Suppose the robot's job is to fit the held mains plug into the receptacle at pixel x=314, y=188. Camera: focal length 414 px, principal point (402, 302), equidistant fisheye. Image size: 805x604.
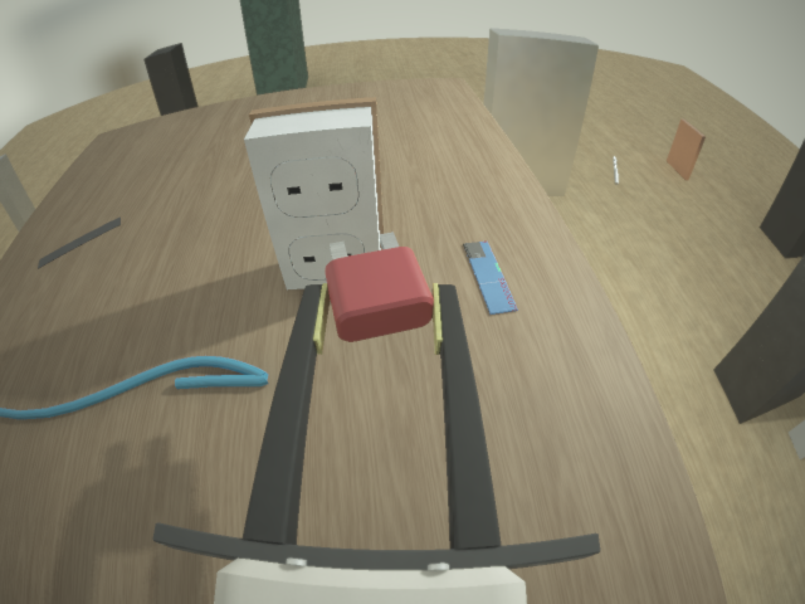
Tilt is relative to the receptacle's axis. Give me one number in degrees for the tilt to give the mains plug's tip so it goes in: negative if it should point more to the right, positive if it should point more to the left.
-11°
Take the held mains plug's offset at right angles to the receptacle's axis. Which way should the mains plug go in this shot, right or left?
It should go left.
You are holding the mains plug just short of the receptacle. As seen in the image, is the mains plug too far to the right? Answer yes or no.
Yes
